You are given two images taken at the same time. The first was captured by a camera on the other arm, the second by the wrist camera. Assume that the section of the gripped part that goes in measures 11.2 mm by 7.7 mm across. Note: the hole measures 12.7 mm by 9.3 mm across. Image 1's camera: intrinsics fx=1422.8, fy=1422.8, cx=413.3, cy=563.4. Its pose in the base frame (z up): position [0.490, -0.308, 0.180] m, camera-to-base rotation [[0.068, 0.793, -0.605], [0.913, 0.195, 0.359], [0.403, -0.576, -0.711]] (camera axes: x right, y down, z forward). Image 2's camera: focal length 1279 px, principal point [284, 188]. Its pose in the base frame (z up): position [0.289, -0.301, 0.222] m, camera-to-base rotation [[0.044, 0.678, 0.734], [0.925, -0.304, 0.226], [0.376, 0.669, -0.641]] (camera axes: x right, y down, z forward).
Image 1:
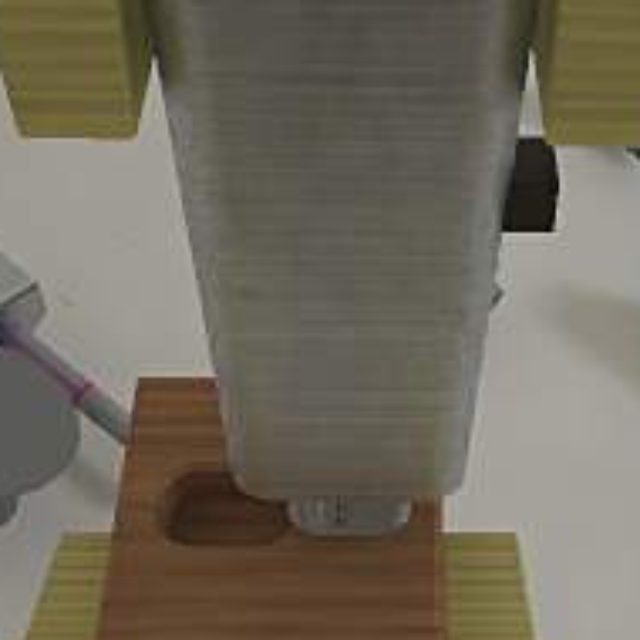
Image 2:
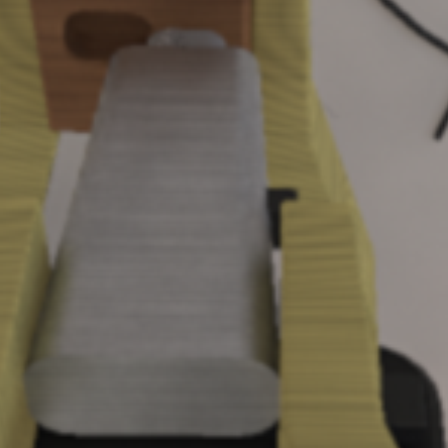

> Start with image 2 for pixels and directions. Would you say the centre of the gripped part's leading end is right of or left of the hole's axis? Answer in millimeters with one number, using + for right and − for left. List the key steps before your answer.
Leading end at [187, 51], hole at [108, 39]
Gap along the axis ≈ 0.9 mm
Pushed straight in, it lands at [187, 47]
Its miss has a component of 80.0 px right
Scale that way ≈ 7.14 px/mm
Offset = 80.0 / 7.14 = 11.2 mm
Answer: 11.2
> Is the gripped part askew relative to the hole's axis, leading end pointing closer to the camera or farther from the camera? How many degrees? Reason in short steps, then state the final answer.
Leading end at [187, 51]
50 mm back along its center line: [160, 316]
If it were straight, that would be at [151, 340]
The difference has a component of 23.8 px closer to the camera
At about 5.25 px/mm, that's 23.8 / 5.25 = 4.5 mm
Its rear end leans asin(4.5 / 50) = 5° that way, so its leading end points farther from the camera
Answer: farther, 5 degrees
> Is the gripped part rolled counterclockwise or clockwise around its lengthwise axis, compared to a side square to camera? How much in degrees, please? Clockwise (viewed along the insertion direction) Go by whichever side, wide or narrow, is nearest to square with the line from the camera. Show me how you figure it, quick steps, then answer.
Across its leading end, its midline runs from [149, 50] to [224, 51]
Square to the camera, that would run from [149, 46] to [224, 55]
So it's rolled about 7° counterclockwise
Answer: counterclockwise, 7 degrees
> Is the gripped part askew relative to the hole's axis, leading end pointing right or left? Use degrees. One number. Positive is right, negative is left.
-1
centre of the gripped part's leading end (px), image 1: [349, 505]
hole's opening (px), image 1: [228, 504]
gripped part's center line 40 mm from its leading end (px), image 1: [344, 106]
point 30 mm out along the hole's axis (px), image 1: [187, 249]
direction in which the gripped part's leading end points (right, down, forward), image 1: [-0.02, 0.67, 0.74]
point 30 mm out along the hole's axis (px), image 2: [78, 196]
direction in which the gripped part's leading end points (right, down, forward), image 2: [0.00, -0.67, 0.74]
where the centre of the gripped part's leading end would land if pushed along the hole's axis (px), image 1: [349, 511]
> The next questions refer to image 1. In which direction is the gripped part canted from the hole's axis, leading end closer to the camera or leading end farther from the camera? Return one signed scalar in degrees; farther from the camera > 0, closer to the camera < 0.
-5
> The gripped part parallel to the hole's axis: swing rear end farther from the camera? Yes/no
no
